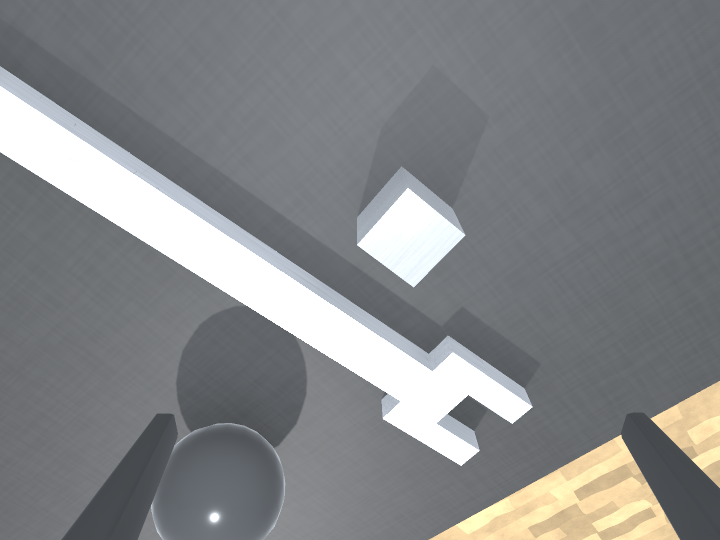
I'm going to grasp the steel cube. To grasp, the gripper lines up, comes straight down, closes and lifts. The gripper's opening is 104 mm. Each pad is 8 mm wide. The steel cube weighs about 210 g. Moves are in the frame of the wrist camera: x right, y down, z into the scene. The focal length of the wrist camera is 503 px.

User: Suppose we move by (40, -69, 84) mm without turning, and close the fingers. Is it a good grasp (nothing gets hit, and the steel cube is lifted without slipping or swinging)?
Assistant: No.

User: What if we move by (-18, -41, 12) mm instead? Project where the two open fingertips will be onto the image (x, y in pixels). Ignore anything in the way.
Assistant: (124, 251) and (529, 251)
